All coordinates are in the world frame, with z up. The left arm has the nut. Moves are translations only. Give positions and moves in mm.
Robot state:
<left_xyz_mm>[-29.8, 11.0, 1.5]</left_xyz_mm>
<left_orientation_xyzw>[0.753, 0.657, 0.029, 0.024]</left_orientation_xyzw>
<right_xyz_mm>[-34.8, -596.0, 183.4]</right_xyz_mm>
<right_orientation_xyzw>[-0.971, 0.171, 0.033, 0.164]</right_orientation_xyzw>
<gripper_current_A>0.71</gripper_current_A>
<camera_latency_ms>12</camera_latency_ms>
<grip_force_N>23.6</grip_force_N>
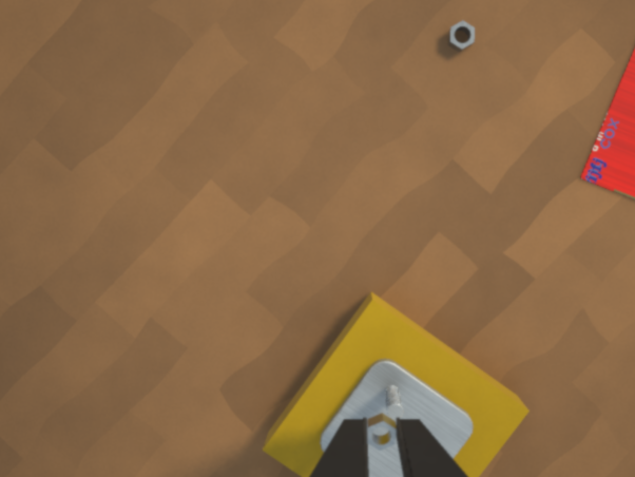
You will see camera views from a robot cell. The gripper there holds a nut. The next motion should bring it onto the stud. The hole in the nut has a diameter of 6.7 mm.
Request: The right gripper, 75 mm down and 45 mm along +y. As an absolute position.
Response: [-34.8, -551.0, 108.4]

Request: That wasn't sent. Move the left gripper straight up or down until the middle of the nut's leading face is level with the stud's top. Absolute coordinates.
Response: [-29.8, 11.0, -4.2]
